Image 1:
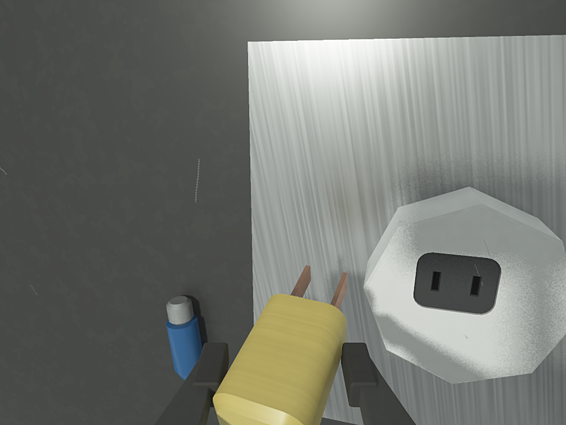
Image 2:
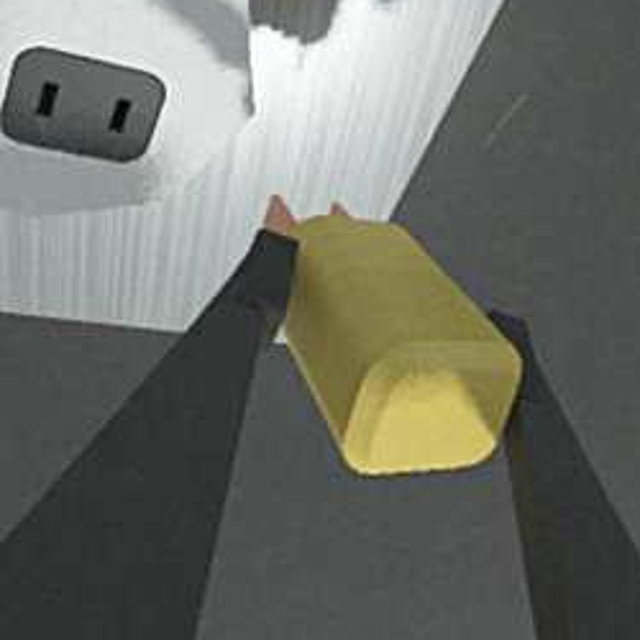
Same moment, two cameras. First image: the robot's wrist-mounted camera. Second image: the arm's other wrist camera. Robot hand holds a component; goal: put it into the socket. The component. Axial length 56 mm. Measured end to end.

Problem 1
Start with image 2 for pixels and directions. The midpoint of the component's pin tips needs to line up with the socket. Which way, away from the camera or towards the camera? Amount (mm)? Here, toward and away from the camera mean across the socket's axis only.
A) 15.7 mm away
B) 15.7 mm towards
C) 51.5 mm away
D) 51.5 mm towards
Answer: B

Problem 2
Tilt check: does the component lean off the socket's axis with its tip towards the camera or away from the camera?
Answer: away

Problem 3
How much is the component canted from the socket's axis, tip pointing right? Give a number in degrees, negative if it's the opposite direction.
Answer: -11
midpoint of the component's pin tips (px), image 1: (326, 275)
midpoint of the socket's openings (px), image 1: (455, 283)
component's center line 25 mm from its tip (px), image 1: (302, 331)
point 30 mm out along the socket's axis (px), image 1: (470, 334)
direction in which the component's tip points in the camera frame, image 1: [0.36, -0.53, 0.77]
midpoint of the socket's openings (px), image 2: (84, 108)
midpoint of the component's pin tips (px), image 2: (301, 212)
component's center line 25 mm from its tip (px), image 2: (350, 282)
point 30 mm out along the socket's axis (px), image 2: (55, 218)
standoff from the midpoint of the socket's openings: 13.2 mm
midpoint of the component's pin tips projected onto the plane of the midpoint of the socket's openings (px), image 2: (293, 169)
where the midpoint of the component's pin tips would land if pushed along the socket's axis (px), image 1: (332, 259)

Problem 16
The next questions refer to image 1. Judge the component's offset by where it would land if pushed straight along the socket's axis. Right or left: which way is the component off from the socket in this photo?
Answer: It's off to the left.

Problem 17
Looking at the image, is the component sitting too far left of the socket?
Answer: Yes
